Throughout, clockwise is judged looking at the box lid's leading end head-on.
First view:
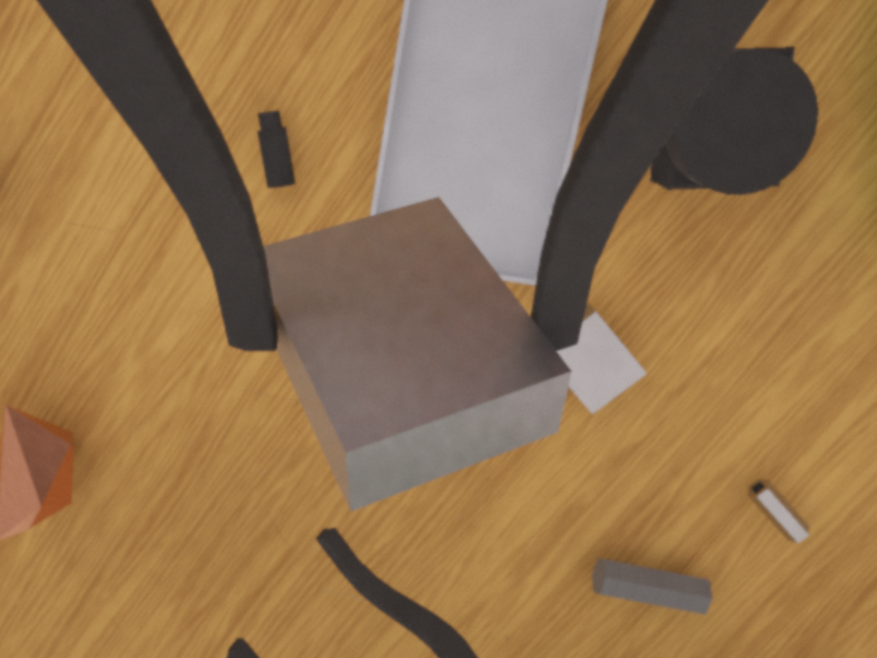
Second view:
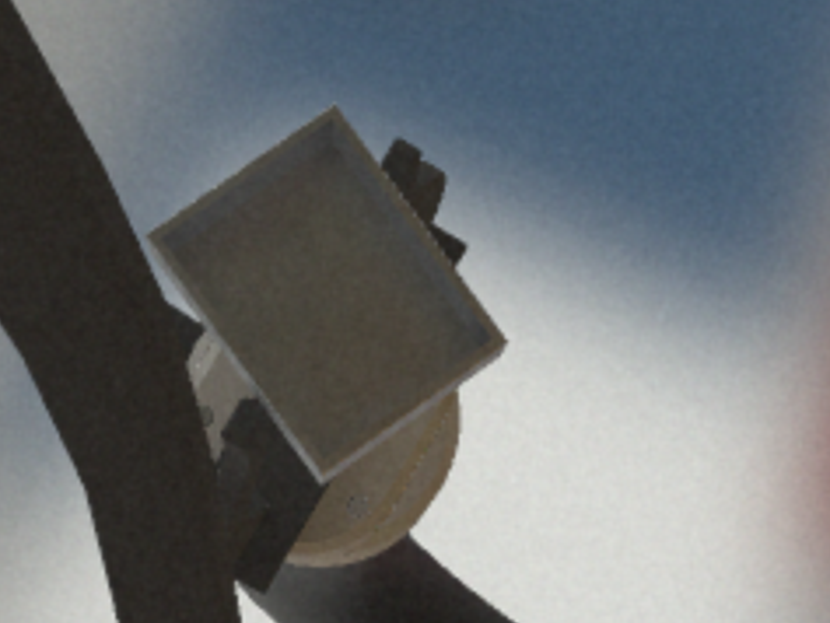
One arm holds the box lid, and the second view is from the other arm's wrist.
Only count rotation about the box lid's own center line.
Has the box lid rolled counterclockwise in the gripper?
No
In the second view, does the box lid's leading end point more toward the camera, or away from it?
Toward
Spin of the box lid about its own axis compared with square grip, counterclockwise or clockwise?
Clockwise
